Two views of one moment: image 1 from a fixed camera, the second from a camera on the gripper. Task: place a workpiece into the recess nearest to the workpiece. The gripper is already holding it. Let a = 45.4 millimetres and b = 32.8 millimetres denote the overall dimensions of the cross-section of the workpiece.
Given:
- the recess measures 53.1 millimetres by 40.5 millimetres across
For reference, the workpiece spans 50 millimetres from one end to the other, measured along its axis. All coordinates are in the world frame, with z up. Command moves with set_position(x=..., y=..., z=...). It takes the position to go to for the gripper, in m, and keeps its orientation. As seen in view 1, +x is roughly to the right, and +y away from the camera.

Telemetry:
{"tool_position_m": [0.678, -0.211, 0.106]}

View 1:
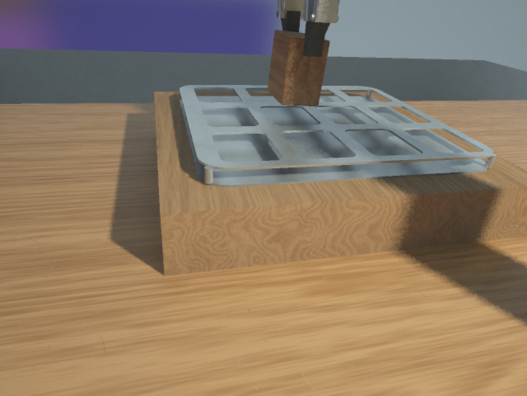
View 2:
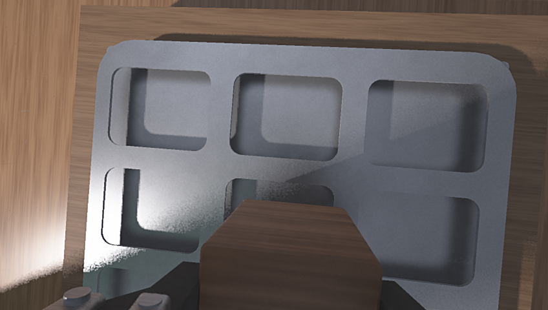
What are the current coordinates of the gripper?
[0.678, -0.211, 0.106]
